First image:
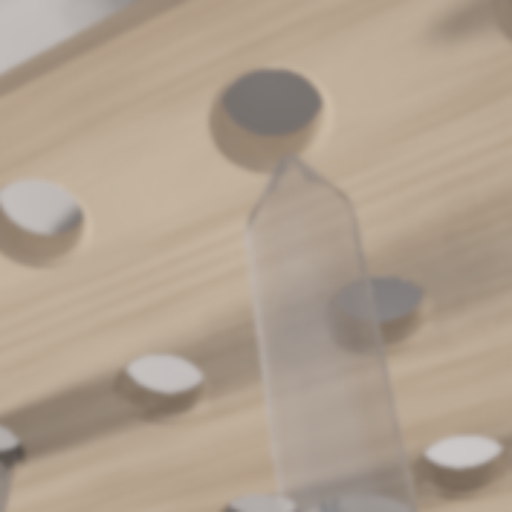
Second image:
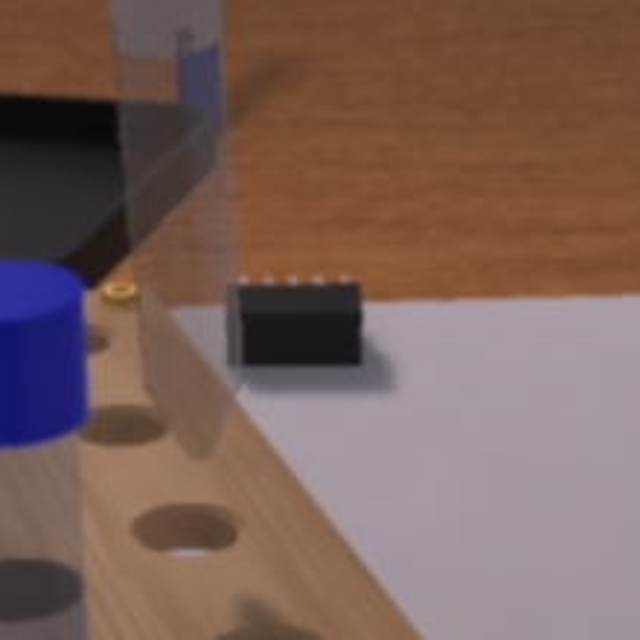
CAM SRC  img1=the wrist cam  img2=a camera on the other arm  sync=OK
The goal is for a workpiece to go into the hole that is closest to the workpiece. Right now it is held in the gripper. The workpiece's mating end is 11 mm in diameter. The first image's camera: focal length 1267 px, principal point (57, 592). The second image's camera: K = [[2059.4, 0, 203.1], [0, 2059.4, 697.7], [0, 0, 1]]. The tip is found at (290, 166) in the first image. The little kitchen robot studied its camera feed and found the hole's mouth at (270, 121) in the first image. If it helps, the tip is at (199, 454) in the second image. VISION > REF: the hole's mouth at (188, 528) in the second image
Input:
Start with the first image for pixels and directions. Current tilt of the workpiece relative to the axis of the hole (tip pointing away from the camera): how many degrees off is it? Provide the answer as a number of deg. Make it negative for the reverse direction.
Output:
-1
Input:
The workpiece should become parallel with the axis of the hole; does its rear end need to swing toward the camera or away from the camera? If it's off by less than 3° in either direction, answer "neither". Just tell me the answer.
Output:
neither
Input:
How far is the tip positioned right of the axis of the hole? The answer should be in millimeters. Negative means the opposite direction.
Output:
2
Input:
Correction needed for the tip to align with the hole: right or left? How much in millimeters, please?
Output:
Left, 2 mm
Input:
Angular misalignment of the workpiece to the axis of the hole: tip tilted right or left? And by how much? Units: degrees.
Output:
Left, 9°
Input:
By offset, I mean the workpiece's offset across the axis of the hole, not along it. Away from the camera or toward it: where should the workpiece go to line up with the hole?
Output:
Away from it
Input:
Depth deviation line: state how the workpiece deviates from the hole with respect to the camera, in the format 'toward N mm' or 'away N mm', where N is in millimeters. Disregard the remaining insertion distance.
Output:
toward 2 mm
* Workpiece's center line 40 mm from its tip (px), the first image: (338, 453)
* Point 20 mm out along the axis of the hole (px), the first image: (260, 237)
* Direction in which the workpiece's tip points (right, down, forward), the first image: [0.00, -0.82, 0.57]
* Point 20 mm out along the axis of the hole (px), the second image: (184, 369)
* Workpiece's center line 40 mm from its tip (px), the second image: (173, 123)
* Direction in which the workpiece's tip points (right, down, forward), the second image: [0.06, 0.77, 0.63]
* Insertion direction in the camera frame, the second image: [0.02, 0.86, 0.52]
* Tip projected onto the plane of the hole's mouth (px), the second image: (200, 539)
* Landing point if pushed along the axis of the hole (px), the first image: (294, 105)
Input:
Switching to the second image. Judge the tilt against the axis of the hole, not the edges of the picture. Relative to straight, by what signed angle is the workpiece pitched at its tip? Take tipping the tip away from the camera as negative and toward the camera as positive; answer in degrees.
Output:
-8°
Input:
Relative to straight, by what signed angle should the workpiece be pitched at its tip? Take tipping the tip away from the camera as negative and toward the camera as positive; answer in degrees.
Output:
+8°
